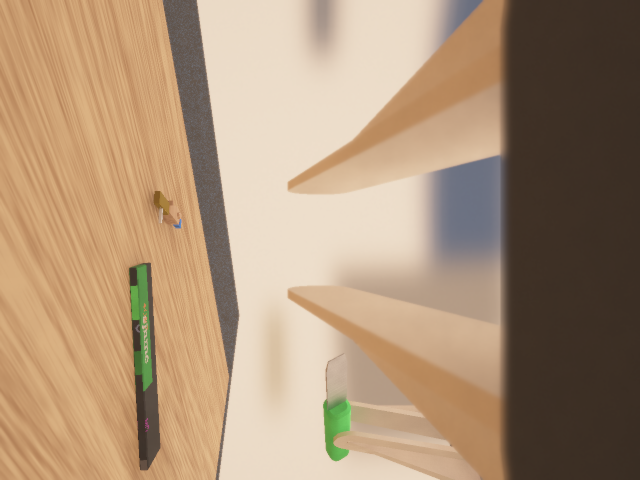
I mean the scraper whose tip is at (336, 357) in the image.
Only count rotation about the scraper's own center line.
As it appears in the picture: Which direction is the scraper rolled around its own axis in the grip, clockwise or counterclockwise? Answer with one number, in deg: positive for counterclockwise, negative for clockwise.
28
